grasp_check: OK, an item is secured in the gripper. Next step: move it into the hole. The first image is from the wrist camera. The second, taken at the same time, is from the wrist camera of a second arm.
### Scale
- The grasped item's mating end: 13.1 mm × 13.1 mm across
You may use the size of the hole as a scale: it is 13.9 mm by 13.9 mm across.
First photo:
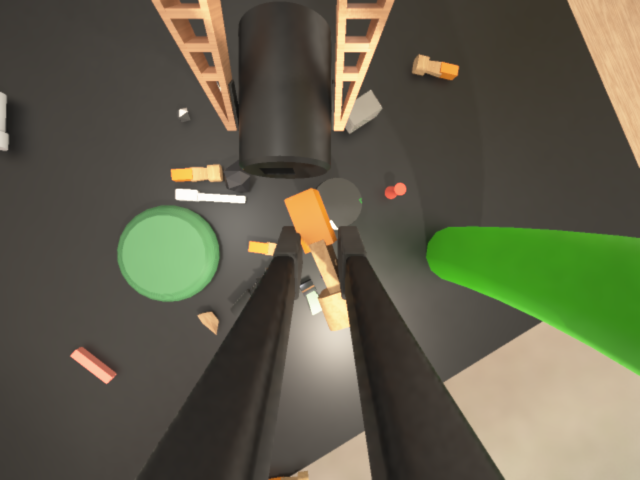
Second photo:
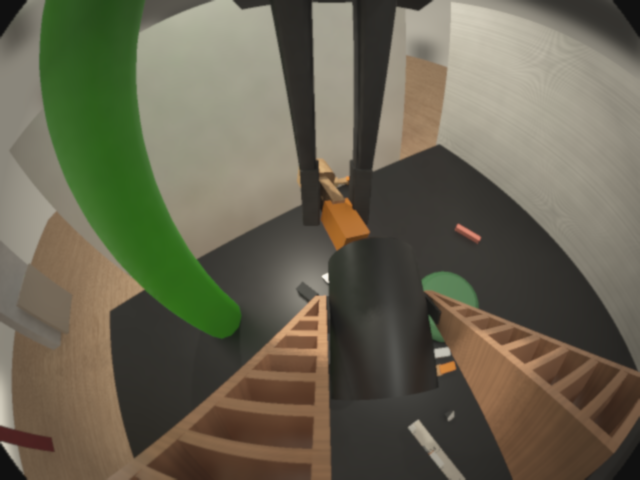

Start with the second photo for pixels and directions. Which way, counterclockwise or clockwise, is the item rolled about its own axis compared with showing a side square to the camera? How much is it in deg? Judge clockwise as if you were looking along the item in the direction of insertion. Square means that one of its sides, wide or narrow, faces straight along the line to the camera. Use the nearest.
33° counterclockwise
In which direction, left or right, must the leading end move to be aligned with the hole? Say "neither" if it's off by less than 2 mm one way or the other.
right
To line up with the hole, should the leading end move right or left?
right
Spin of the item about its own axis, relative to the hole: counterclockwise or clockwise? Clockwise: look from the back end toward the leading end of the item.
counterclockwise
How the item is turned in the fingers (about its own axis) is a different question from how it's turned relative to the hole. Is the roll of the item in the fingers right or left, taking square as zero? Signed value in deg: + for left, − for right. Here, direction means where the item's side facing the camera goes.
-11
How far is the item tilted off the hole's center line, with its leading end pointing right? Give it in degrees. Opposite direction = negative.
+21
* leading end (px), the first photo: [301, 194]
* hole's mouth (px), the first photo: [278, 171]
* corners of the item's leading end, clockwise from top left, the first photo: [284, 199], [311, 188], [317, 190], [292, 200]
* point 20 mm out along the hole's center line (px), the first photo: [278, 217]
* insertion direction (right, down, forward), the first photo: [0.00, -1.00, -0.03]
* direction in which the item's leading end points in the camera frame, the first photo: [-0.36, -0.93, -0.03]
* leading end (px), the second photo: [354, 244]
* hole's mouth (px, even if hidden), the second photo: [378, 259]
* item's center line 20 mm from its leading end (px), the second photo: [337, 214]
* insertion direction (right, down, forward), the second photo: [0.01, 0.81, -0.58]
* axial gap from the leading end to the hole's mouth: 9.8 mm
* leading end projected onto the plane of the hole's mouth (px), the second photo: [356, 262]
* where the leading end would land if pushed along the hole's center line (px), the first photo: [301, 172]
